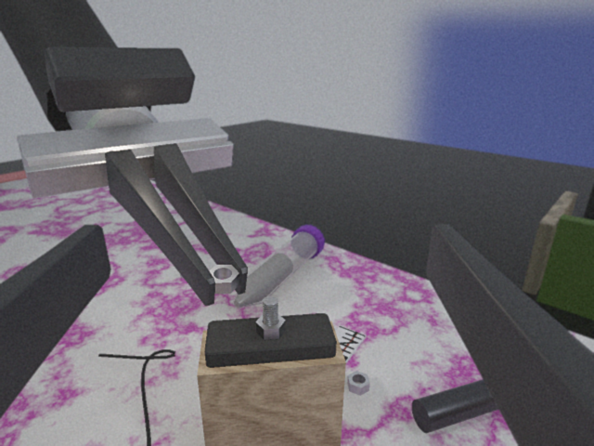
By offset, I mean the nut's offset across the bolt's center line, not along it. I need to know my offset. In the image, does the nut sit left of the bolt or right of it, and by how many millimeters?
Left of it, 22 mm
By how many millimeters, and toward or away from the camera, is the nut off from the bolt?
4 mm toward the camera.
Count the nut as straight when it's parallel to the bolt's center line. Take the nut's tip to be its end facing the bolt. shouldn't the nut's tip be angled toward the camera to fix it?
yes
